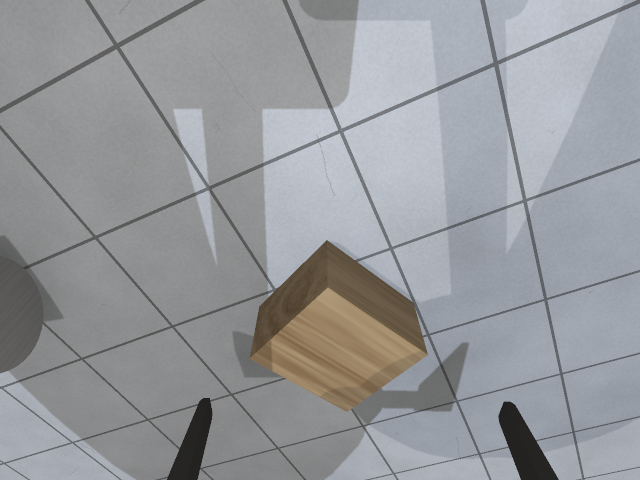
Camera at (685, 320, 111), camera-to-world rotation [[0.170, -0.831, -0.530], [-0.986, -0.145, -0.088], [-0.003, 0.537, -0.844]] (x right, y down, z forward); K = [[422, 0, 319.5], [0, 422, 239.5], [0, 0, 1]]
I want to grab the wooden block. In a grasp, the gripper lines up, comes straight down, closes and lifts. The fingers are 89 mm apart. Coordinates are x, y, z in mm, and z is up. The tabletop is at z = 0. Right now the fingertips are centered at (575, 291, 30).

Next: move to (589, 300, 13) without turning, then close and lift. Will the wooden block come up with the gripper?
Yes.

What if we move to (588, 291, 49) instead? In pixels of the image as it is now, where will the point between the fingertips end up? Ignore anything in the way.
(369, 441)

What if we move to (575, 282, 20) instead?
(380, 383)
